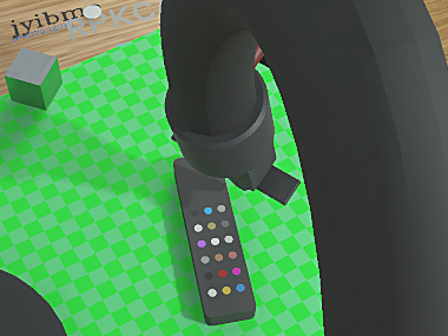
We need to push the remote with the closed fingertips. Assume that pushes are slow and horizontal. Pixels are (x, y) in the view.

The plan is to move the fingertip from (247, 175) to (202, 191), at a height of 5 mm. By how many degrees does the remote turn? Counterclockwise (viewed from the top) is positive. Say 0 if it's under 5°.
19
